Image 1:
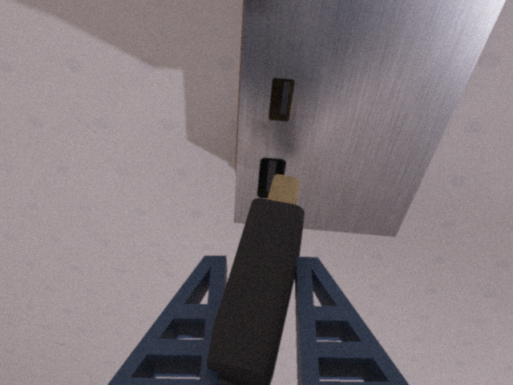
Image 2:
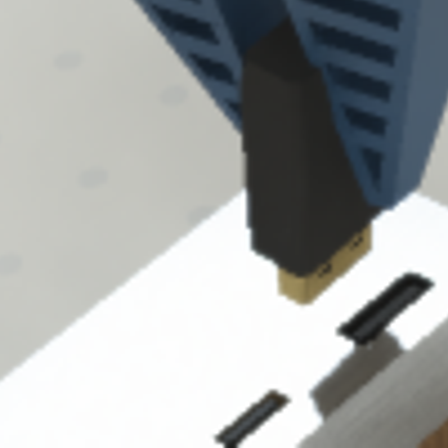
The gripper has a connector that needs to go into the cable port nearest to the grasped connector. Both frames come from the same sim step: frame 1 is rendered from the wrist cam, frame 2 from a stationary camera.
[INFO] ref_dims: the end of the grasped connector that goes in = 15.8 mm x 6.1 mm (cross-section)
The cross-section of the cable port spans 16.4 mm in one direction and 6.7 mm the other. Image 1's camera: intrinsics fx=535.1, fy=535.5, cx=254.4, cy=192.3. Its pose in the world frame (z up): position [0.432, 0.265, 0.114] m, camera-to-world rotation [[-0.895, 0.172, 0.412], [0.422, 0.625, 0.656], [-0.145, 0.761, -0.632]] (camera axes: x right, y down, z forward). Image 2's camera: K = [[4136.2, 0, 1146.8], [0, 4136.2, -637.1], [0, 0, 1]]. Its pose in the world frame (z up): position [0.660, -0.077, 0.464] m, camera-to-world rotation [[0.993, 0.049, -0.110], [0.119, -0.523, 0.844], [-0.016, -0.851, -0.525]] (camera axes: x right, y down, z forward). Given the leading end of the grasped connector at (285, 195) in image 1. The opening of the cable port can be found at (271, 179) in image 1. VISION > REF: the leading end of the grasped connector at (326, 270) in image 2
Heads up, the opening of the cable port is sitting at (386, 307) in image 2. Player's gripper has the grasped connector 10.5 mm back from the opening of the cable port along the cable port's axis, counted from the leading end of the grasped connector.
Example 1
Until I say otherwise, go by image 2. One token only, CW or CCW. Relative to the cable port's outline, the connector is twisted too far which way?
CCW
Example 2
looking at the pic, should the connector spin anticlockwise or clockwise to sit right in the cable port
clockwise
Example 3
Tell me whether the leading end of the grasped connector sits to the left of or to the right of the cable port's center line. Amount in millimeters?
Left, 7 mm
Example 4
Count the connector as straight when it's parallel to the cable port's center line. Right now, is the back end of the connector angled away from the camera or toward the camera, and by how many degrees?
Toward the camera, 7 degrees
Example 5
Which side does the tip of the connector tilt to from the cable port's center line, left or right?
Left
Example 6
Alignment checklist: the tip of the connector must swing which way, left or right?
right
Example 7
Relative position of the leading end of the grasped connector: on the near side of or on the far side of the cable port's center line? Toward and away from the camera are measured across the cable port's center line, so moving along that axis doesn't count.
Near side
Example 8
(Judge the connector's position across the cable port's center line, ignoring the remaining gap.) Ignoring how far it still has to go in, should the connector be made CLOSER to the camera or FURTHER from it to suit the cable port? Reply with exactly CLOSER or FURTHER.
FURTHER
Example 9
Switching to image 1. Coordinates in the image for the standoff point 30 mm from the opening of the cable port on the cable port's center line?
(265, 277)
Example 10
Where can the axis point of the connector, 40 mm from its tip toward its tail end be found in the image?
(245, 350)
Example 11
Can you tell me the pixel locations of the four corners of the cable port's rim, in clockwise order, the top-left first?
(260, 157), (286, 159), (280, 199), (256, 197)
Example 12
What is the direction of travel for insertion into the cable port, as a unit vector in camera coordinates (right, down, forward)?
[0.06, -0.77, 0.63]
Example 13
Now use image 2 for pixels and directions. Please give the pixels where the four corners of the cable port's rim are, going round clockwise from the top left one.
(331, 332), (408, 267), (440, 282), (362, 348)
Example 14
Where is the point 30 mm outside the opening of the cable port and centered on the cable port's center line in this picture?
(350, 150)
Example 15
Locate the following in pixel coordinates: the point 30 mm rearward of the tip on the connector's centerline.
(319, 121)
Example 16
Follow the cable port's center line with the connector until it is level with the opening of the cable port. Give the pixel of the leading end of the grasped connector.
(338, 324)
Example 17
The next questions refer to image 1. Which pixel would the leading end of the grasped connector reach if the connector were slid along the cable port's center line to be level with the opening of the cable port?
(286, 164)
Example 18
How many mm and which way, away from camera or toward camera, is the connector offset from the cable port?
6 mm toward the camera.
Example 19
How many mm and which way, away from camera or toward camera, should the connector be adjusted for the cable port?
6 mm away from the camera.
